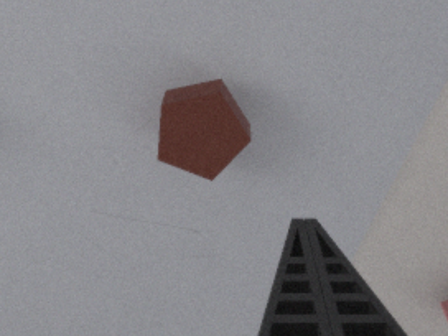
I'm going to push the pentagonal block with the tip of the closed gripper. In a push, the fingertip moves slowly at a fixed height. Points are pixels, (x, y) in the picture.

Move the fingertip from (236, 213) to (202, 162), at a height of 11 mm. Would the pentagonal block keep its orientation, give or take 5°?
No.
